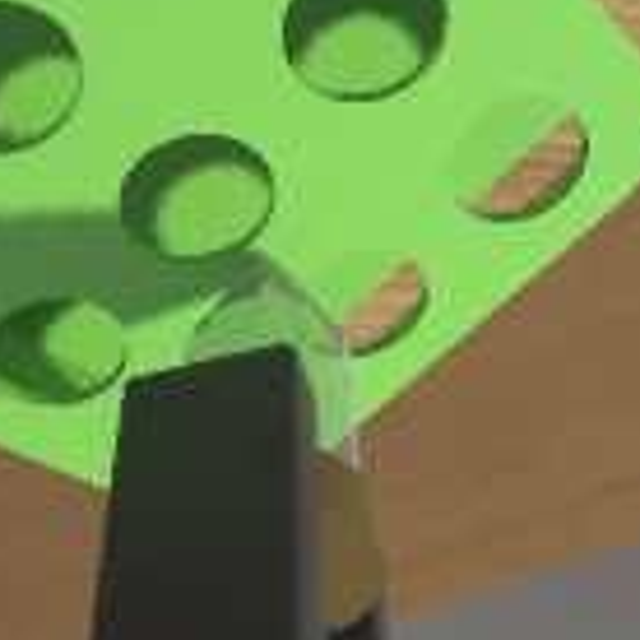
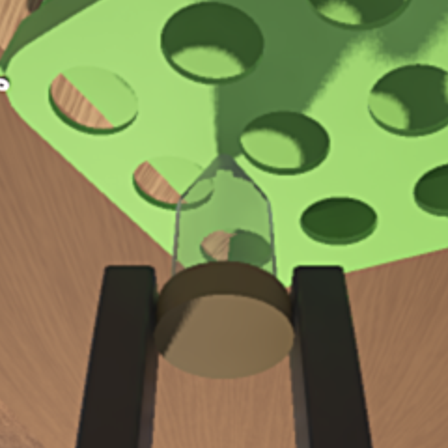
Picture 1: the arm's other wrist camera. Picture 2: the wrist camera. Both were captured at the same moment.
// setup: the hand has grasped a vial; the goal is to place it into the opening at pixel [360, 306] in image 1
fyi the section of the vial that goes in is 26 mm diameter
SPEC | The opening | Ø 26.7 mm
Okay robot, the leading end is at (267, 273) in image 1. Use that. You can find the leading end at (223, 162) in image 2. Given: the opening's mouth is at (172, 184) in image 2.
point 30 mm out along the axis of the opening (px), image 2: (159, 261)

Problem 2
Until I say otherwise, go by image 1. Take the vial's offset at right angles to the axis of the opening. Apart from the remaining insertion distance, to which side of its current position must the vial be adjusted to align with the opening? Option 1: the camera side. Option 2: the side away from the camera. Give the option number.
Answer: 2

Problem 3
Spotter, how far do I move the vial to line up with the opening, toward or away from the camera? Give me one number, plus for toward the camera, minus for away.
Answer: -16.9 mm
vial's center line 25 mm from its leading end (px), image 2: (223, 218)
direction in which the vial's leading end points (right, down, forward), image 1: [0.00, -0.74, 0.68]
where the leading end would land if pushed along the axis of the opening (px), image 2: (224, 157)
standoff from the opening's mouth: 2.3 mm

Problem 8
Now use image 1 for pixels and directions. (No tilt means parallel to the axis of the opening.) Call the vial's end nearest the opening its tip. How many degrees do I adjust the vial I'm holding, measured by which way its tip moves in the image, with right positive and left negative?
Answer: -9.9°

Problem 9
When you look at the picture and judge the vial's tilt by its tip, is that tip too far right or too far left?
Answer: The tip is too far right.
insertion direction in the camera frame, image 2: [0.08, -0.84, 0.54]
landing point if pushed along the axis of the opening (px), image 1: (265, 265)
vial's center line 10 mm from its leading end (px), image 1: (267, 309)
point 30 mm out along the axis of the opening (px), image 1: (405, 419)

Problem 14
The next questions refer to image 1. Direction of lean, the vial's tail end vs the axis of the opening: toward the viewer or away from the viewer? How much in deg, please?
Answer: toward, 4.9°

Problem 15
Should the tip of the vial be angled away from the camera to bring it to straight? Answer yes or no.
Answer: no

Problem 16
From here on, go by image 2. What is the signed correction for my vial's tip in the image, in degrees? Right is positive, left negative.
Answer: 3.3°

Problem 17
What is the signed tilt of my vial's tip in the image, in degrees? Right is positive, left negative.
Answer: -3.3°

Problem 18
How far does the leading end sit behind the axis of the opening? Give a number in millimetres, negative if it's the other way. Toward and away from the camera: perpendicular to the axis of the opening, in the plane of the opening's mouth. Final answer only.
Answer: -16.2

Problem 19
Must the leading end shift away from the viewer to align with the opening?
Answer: yes
